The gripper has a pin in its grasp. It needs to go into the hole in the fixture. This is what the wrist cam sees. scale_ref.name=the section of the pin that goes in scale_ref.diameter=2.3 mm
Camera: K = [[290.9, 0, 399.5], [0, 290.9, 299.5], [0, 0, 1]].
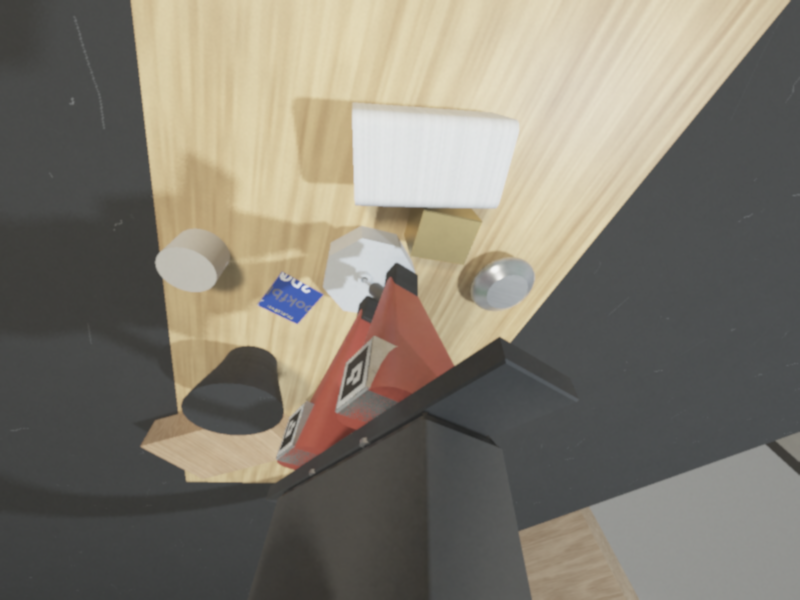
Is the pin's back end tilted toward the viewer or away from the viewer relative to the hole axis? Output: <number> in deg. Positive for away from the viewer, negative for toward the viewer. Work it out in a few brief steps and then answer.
Leading end at (362, 278)
20 mm back along its center line: (375, 290)
If it were straight, that would be at (363, 298)
The difference has a component of 5.6 px toward the viewer
At about 1.41 px/mm, that's 5.6 / 1.41 = 4.0 mm
Its back end leans asin(4.0 / 20) = 12° that way, so its leading end points away from the viewer
Answer: -12
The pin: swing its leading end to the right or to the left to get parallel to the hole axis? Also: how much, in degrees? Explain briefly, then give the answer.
Leading end at (362, 278)
20 mm back along its center line: (375, 290)
If it were straight, that would be at (363, 298)
The difference has a component of 13.1 px to the right
At about 1.77 px/mm, that's 13.1 / 1.77 = 7.4 mm
Its back end leans asin(7.4 / 20) = 22° that way, so its leading end points to the left
Answer: Right, 22 degrees
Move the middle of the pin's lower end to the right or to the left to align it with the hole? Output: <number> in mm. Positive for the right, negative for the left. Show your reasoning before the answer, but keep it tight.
Leading end at (362, 278), hole at (364, 280)
Gap along the axis ≈ 0.2 mm
Pushed straight in, it lands at (362, 278)
Its miss has a component of 2.0 px to the left
Scale that way ≈ 1.61 px/mm
Offset = 2.0 / 1.61 = 1.2 mm
Answer: 1.2
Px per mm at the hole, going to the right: 1.6
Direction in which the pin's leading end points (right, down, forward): [-0.49, -0.39, 0.78]
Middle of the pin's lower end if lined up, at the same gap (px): (364, 280)
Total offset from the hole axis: 1.8 mm
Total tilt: 25 degrees
